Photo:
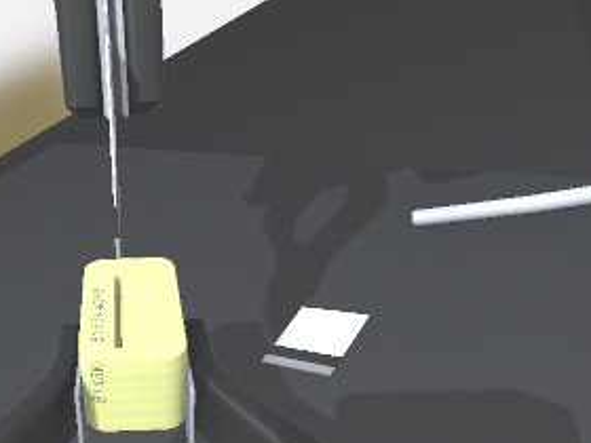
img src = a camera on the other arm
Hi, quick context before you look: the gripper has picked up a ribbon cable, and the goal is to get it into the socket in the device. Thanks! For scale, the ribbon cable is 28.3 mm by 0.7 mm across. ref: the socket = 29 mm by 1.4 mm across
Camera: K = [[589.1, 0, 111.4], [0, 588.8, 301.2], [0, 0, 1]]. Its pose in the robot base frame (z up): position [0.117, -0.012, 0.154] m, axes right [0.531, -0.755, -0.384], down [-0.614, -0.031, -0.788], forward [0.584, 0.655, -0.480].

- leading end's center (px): x=117, y=220
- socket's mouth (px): x=118, y=307
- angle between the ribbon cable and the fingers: 13°
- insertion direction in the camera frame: [0.05, 0.82, 0.57]
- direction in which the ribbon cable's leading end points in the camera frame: [0.05, 0.82, 0.57]
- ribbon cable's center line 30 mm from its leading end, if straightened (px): x=109, y=60
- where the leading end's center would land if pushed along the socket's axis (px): x=123, y=331
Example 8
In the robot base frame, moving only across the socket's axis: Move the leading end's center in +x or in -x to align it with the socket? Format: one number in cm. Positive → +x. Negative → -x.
0.69
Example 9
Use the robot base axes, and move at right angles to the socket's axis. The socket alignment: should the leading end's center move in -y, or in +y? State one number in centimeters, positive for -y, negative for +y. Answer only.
-0.58
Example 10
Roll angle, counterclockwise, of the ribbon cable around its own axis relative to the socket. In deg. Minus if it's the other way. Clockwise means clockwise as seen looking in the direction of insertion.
0
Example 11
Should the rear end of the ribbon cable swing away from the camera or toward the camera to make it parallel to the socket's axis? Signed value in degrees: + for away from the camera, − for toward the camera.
0
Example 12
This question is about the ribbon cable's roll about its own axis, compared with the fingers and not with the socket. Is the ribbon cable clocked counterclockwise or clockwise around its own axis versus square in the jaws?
clockwise
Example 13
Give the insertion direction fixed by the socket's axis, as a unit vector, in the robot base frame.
[-0.14, 0.31, -0.94]
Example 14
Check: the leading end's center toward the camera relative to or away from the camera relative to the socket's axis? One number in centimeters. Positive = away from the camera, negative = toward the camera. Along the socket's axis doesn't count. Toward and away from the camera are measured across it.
-0.91
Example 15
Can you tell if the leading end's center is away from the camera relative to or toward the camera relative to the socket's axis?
toward
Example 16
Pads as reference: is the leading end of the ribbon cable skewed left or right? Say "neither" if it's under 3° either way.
neither
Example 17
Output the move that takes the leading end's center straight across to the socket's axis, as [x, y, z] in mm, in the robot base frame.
[6.9, 5.8, 0.9]
